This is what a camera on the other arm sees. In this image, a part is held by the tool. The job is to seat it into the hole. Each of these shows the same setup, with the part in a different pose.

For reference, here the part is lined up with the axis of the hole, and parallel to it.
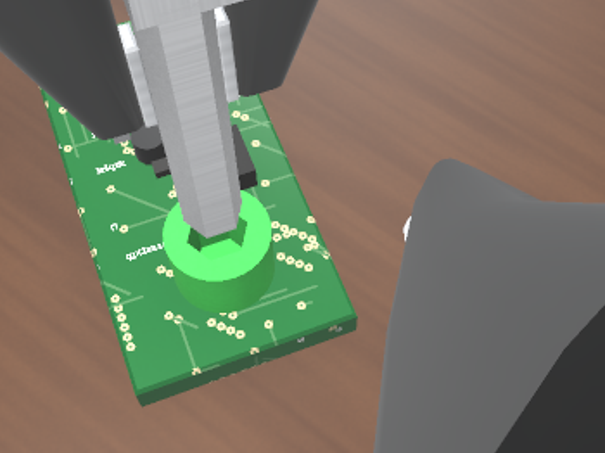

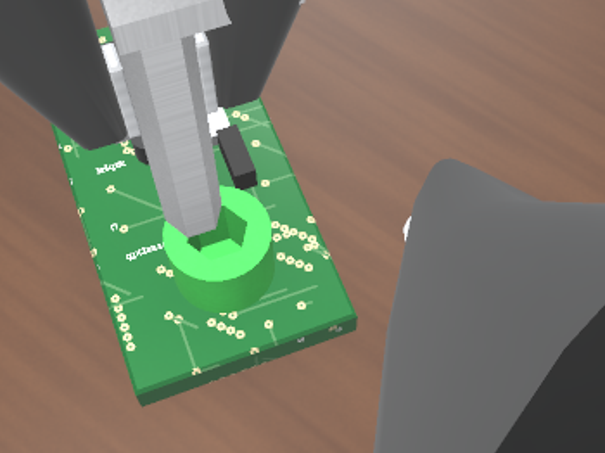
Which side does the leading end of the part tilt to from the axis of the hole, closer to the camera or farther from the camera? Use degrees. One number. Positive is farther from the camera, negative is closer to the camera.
2.2
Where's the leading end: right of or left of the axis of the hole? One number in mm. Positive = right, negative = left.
-2.9
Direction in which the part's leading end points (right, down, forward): [-0.03, 0.41, 0.91]

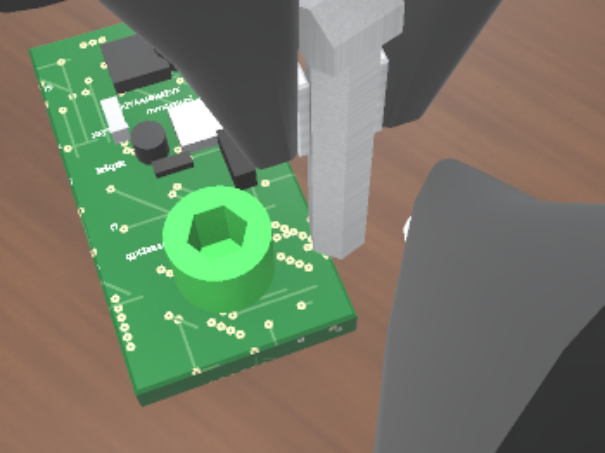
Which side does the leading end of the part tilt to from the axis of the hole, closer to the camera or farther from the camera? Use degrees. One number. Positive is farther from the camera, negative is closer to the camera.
0.1
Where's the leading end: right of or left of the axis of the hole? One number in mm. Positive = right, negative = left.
18.5
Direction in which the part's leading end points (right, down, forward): [-0.01, 0.44, 0.90]

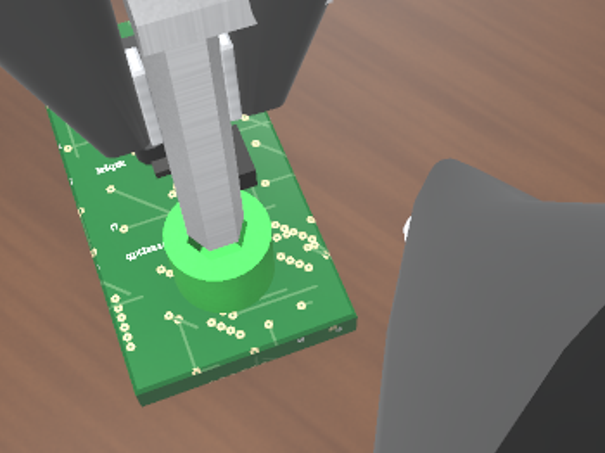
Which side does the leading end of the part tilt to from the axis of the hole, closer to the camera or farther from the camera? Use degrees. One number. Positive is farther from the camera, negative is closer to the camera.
-0.1
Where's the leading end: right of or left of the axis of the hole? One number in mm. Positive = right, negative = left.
0.0
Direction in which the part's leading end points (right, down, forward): [-0.01, 0.44, 0.90]

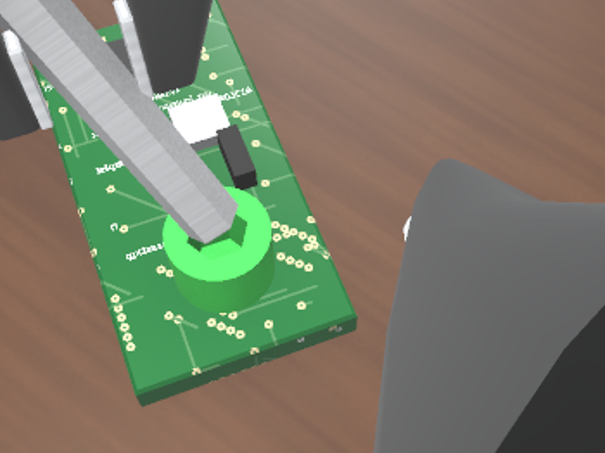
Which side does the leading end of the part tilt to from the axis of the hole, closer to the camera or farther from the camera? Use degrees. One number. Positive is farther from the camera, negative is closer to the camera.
-22.9
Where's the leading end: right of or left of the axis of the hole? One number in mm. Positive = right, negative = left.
0.0
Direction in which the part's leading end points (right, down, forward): [0.47, 0.60, 0.64]

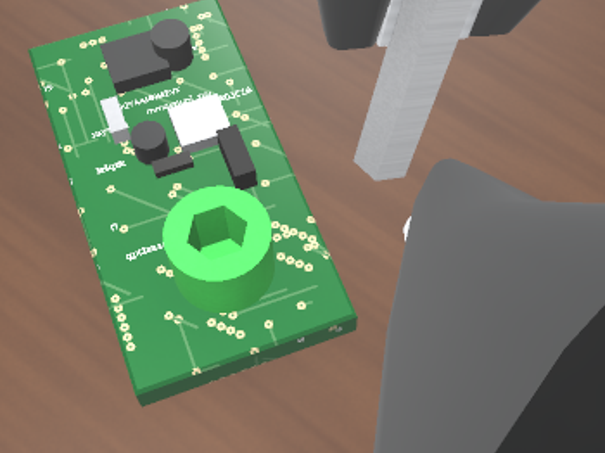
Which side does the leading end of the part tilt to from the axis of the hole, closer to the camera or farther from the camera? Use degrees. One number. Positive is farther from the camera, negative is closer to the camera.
-2.1
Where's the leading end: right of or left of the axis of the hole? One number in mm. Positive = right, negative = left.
25.5
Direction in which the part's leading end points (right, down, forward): [-0.15, 0.48, 0.87]

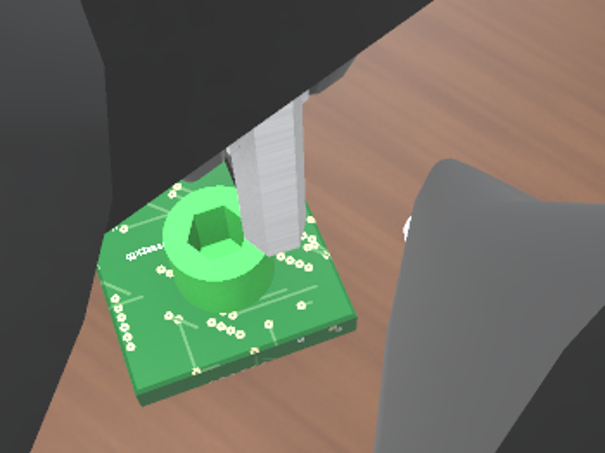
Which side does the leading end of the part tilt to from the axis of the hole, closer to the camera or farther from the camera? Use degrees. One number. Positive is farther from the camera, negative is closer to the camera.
0.0
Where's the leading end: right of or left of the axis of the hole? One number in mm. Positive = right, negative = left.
8.6
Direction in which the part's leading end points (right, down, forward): [0.00, 0.44, 0.90]

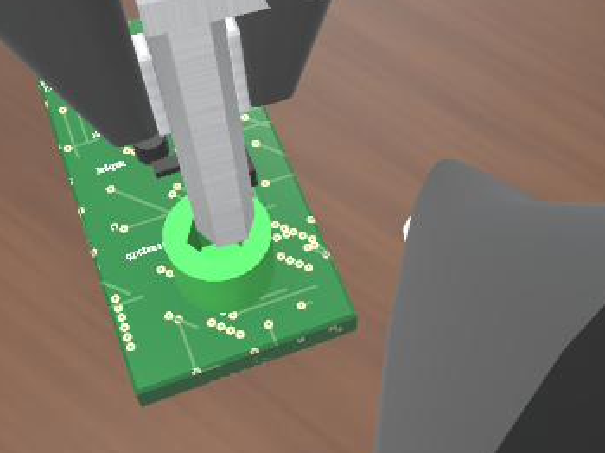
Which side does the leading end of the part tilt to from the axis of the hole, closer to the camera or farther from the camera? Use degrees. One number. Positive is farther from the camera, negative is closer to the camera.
-1.9
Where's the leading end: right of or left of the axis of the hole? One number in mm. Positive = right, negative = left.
1.7
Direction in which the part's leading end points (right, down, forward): [0.01, 0.47, 0.88]
